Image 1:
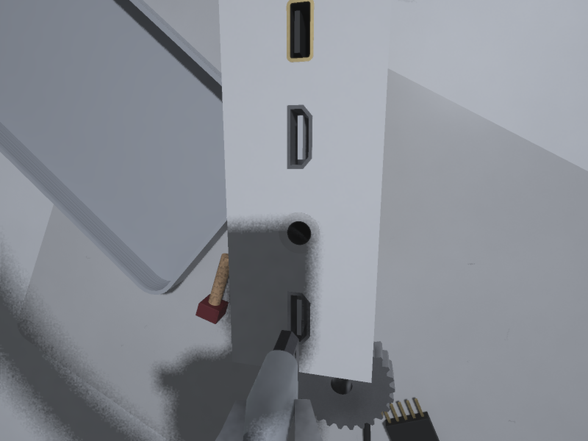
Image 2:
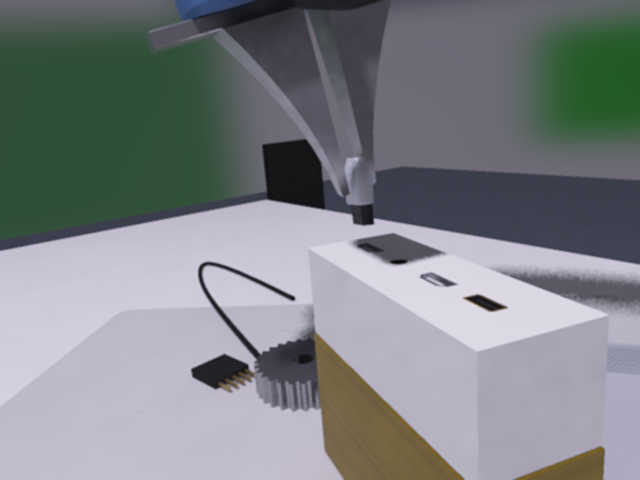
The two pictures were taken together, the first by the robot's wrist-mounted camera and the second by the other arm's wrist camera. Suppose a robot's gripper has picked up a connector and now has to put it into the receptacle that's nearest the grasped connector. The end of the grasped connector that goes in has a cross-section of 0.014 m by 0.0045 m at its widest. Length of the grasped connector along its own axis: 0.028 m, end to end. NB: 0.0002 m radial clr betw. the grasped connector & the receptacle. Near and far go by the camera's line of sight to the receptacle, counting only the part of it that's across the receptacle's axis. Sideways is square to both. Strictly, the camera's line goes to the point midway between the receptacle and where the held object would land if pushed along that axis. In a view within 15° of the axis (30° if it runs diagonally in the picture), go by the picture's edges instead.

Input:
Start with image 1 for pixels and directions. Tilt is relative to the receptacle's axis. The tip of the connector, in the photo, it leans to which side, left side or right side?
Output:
left

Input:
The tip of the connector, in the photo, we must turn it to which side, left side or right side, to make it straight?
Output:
right

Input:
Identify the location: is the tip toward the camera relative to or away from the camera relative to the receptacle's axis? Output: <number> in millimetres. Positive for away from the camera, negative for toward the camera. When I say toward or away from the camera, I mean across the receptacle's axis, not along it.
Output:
4.7

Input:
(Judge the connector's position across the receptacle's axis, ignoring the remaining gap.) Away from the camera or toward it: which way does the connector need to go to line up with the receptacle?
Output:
toward

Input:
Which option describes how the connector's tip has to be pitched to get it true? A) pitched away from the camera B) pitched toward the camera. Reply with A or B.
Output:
A

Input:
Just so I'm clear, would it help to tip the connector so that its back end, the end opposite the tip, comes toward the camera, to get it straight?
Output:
Yes
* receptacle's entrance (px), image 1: (298, 318)
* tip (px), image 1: (290, 353)
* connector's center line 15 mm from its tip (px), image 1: (275, 397)
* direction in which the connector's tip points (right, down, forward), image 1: [0.23, -0.29, 0.93]
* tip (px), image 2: (362, 224)
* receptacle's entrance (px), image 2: (368, 248)
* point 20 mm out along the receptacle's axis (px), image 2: (366, 201)
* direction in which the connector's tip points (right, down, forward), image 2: [0.12, 0.98, 0.15]
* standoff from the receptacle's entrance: 9.5 mm
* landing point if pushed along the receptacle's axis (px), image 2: (363, 245)
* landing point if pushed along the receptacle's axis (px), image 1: (298, 334)

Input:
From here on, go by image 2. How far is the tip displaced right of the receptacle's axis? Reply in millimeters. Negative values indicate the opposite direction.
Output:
-2.1

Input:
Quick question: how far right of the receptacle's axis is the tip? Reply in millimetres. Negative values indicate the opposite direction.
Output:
-2.1
